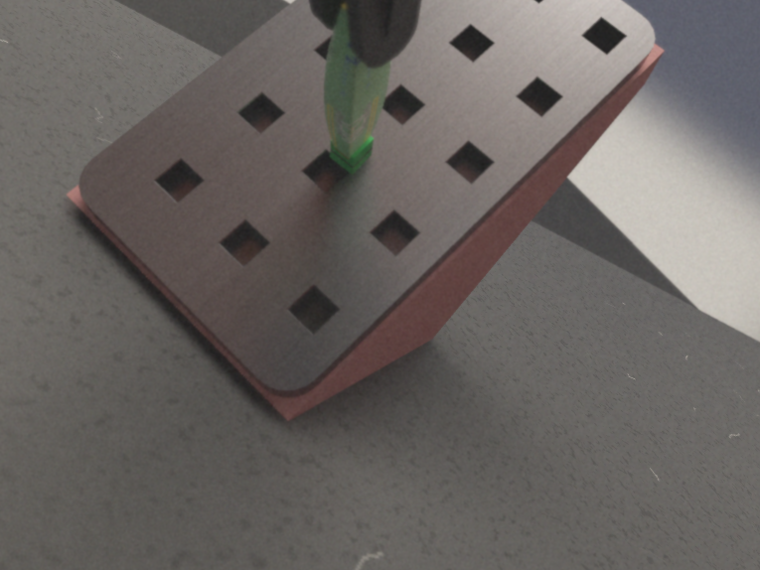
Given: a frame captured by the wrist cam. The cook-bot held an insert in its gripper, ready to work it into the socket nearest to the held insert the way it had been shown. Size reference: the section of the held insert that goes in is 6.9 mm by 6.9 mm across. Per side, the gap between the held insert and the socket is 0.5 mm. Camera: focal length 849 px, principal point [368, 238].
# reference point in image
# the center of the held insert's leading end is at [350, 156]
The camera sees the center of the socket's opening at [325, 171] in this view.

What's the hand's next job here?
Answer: Turn the insert 4 degrees clockwise, as seen from its back end. Move the insert 5.9 mm to the left and 3.7 mm toward the viewer. Then guide it straight in.
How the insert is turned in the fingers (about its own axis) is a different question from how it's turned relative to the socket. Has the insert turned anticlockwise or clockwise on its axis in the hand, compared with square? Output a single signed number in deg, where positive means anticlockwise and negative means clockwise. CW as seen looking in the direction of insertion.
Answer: 9
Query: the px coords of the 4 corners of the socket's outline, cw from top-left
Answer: [302, 171], [326, 150], [349, 171], [325, 192]
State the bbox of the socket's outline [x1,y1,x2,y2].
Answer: [302, 150, 349, 192]
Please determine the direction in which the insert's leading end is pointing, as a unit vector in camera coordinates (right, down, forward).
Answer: [-0.06, 0.37, 0.93]
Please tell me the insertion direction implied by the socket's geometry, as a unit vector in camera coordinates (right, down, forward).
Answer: [-0.03, 0.39, 0.92]
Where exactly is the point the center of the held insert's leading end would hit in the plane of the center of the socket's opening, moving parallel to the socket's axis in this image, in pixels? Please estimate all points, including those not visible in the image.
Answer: [350, 157]
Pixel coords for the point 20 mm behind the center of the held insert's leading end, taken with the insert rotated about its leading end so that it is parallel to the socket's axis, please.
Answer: [351, 111]
